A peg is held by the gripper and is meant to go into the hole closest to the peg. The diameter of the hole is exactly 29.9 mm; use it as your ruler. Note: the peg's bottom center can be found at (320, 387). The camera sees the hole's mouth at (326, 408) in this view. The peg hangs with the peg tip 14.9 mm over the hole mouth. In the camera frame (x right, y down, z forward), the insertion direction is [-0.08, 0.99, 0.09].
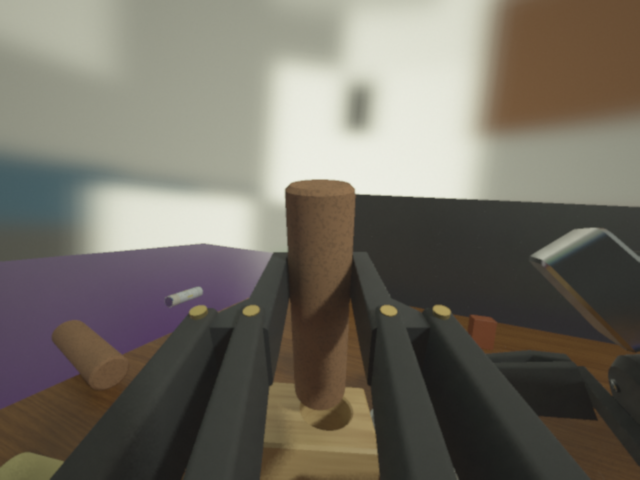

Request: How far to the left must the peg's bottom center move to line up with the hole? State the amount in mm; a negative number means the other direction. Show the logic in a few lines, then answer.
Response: Bottom at (320, 387), hole at (326, 408)
Gap along the axis ≈ 14.9 mm
Pushed straight in, it lands at (317, 411)
Its miss has a component of 8.0 px to the left
Scale that way ≈ 1.71 px/mm
Offset = 8.0 / 1.71 = 4.7 mm
So: -4.7
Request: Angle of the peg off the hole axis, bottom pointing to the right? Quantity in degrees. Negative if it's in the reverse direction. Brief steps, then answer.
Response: Bottom at (320, 387)
50 mm back along its center line: (320, 317)
If it were straight, that would be at (327, 303)
The difference has a component of 5.2 px to the left
At about 1.89 px/mm, that's 5.2 / 1.89 = 2.8 mm
Its rear end leans asin(2.8 / 50) = 3° that way, so its bottom points to the right
So: 3
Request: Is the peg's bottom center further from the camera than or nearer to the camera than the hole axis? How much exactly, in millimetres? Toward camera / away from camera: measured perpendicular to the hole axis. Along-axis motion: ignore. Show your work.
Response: Bottom at (320, 387), hole at (326, 408)
Gap along the axis ≈ 14.9 mm
Pushed straight in, it lands at (317, 411)
Its miss has a component of 4.7 px nearer to the camera
Scale that way ≈ 1.28 px/mm
Offset = 4.7 / 1.28 = 3.7 mm
So: nearer, 3.7 mm
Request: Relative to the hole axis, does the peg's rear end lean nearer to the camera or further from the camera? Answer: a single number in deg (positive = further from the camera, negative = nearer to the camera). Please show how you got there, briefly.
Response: If it were straight, the peg would be seen about 55° from end-on
It's seen about 38° from end-on
Its rear end leans 55 - 38 = 17° nearer to the camera, so its bottom points further from the camera
So: -17
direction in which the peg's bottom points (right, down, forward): [0.00, 0.93, 0.38]
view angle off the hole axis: 52°
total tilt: 17°
